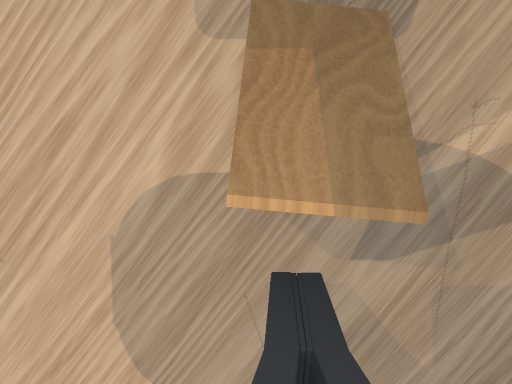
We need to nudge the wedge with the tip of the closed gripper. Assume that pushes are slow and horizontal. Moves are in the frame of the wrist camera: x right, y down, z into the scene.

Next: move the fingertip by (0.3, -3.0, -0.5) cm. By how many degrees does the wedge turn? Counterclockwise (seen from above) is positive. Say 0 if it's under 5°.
0
